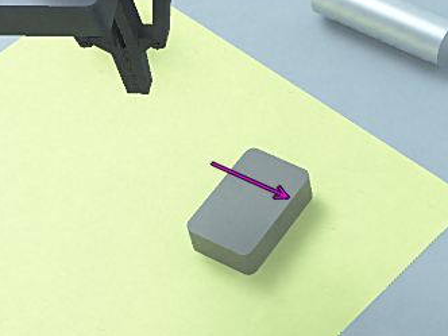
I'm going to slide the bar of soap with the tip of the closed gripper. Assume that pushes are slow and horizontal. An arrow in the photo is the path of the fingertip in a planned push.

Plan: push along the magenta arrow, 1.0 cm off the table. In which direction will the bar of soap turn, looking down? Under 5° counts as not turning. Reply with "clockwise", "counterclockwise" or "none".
clockwise
